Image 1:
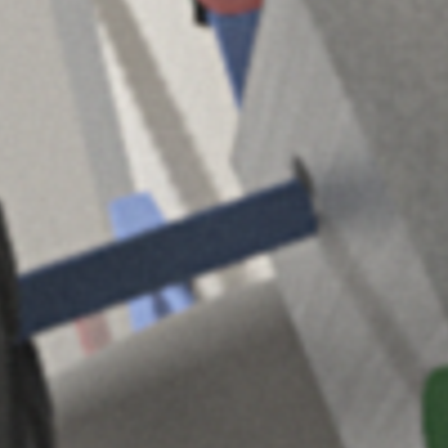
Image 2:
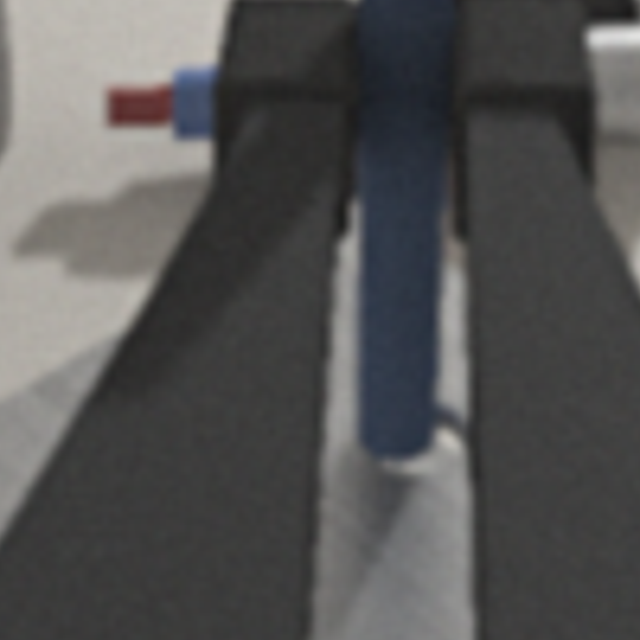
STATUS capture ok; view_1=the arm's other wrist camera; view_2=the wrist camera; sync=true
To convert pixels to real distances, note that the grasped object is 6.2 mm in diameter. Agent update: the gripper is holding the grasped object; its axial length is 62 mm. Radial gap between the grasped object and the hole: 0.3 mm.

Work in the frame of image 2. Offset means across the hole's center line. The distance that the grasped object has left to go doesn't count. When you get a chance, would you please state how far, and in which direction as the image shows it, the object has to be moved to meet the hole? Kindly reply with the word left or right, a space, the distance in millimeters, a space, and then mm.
right 1.7 mm

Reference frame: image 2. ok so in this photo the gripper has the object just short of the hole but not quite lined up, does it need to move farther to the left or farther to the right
farther to the right
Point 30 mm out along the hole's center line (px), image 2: (427,117)
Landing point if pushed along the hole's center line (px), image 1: (307,206)
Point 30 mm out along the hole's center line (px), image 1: (17,277)
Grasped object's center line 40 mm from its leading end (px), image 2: (405,31)
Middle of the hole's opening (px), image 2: (418,435)

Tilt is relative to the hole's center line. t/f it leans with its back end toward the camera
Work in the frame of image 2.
true

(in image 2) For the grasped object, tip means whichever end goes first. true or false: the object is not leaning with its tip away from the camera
false
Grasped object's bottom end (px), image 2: (397,429)
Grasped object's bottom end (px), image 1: (303,207)
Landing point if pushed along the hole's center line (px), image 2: (396,434)
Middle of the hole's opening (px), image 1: (305,191)
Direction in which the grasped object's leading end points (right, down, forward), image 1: [0.93, -0.30, 0.20]
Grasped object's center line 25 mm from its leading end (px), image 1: (72,288)
